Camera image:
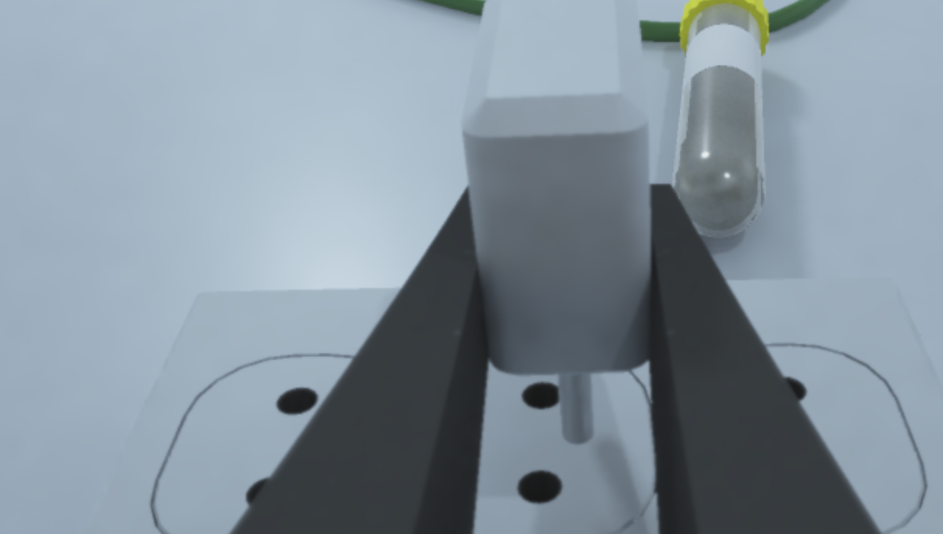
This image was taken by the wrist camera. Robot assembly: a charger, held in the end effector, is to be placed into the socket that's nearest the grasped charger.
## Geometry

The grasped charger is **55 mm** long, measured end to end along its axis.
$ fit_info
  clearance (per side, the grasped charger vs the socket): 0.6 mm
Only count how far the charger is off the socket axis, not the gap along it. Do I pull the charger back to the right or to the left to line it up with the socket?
left
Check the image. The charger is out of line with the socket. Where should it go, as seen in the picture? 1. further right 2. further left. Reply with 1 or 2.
2
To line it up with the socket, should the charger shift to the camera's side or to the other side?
the camera's side
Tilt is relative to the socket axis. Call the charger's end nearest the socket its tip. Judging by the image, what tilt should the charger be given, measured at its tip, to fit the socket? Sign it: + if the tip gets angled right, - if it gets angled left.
-2°
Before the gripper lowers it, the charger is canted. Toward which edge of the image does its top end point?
Left
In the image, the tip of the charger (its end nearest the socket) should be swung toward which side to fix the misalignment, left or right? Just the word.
left
